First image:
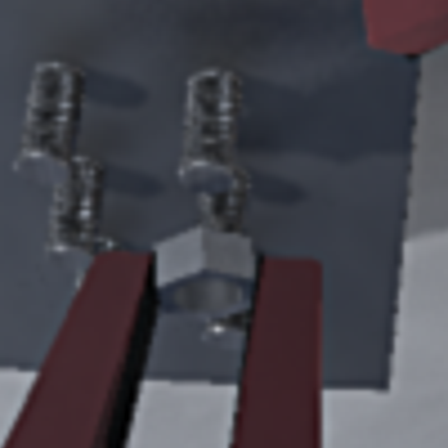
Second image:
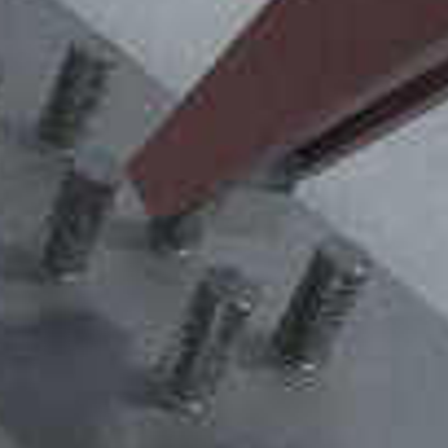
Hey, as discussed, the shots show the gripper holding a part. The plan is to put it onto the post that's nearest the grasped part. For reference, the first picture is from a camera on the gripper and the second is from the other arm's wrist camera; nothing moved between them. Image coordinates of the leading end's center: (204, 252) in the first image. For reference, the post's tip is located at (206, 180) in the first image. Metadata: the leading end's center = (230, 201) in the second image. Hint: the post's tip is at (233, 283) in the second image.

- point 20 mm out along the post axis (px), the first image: (188, 355)
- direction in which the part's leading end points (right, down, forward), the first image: [-0.14, -0.71, 0.69]
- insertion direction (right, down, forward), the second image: [-0.32, 0.84, 0.43]
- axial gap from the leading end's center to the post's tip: 6.4 mm
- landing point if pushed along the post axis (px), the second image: (203, 258)
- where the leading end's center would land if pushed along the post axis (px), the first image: (209, 199)
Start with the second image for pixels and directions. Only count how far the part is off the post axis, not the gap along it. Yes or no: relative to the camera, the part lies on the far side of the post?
Yes
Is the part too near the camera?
No
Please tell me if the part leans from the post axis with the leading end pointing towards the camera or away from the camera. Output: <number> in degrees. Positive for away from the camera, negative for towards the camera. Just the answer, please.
7.5
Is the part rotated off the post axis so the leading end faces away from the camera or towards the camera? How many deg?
7.5° away
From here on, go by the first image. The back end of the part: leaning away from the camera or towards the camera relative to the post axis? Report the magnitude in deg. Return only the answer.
1.6° towards
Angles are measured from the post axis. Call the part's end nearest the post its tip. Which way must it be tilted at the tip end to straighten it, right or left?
right
